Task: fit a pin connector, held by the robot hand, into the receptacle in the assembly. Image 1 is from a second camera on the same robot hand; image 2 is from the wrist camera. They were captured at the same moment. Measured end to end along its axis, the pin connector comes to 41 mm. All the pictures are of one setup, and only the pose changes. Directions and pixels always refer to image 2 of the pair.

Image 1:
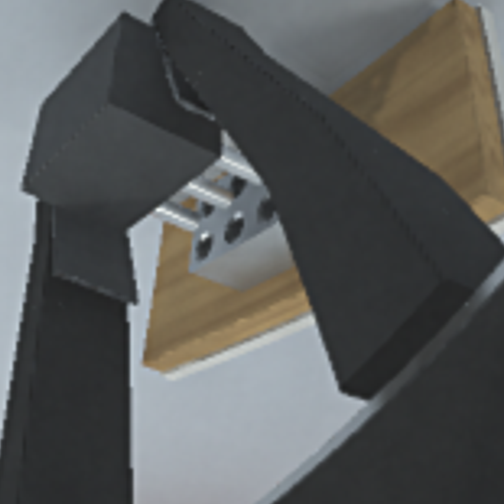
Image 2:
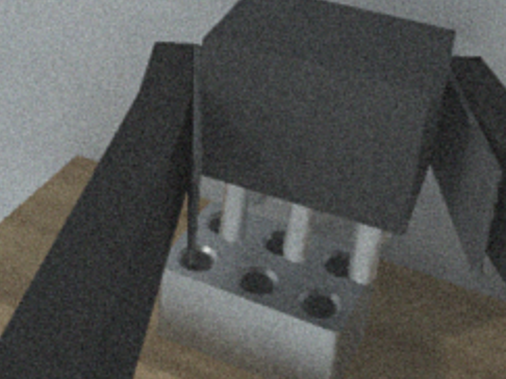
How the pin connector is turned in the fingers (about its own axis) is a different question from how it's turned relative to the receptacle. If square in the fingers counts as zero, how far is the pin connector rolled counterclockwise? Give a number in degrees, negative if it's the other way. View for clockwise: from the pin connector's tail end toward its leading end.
-23.0
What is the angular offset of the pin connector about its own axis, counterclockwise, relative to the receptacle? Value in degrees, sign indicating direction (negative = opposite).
3.8
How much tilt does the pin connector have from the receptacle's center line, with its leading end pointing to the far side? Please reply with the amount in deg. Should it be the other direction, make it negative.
0.2
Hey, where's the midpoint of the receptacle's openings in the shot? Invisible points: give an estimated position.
x=270, y=261

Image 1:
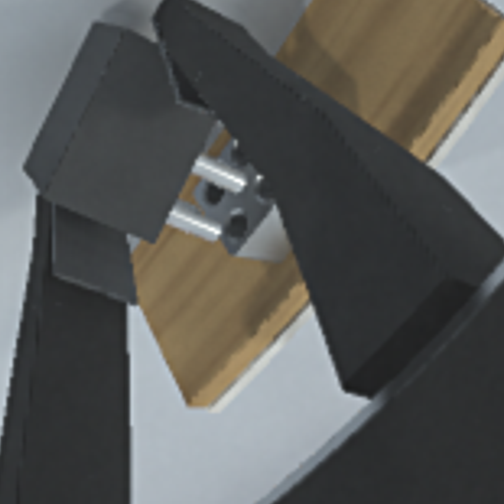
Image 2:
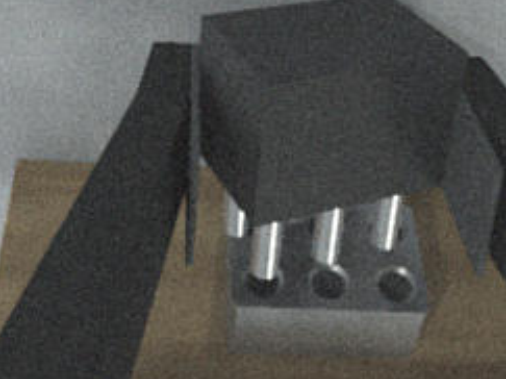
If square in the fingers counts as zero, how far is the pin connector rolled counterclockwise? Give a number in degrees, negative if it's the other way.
22.4
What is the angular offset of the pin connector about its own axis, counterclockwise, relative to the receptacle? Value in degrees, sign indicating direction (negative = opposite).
22.4
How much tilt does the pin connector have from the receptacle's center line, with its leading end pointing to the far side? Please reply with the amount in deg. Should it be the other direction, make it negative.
-16.9
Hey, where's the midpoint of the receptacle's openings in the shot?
x=326, y=253

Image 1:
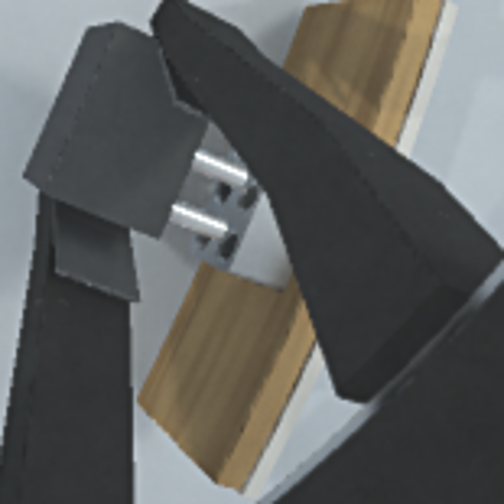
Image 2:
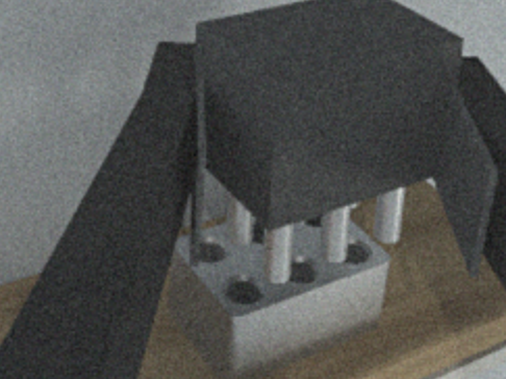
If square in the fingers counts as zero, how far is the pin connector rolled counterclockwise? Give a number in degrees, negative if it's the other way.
28.5
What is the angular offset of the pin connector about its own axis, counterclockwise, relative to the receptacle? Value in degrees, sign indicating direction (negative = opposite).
-0.9
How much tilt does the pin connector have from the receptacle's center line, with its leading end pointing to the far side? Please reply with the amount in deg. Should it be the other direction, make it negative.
-1.2
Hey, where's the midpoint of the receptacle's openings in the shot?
x=281, y=250

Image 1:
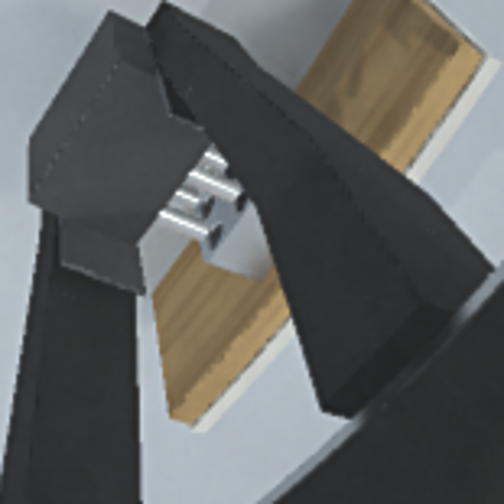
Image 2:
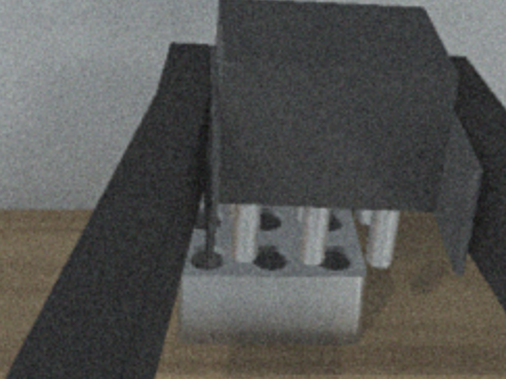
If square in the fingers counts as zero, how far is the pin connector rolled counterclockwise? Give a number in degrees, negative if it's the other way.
0.0
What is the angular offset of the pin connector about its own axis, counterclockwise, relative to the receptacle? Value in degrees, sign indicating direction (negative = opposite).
0.0
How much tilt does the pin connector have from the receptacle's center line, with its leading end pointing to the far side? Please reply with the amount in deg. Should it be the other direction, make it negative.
1.0
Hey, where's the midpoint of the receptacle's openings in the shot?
x=268, y=237

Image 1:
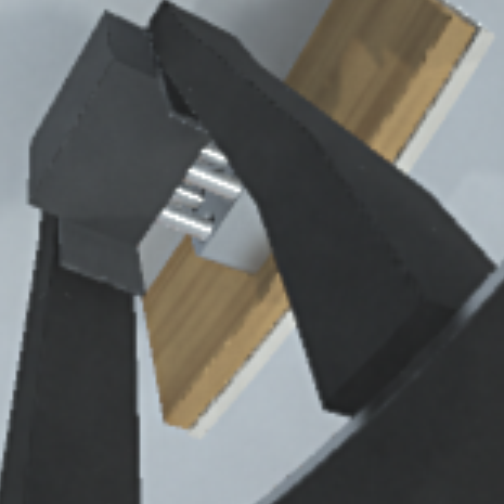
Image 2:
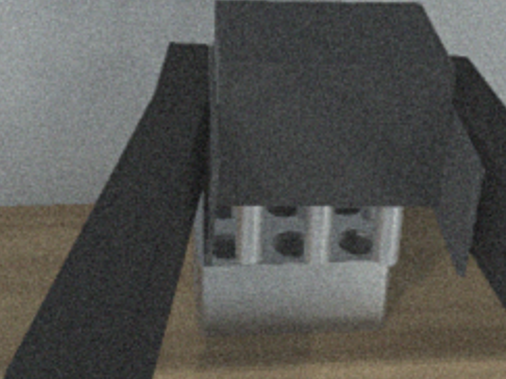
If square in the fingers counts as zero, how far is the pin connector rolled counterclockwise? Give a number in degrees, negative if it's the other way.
0.0
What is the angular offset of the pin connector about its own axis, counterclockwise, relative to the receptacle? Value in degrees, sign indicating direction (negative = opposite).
-2.9
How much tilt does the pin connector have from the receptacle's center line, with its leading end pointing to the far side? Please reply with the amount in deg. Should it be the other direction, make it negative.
0.0
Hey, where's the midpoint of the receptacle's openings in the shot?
x=287, y=224
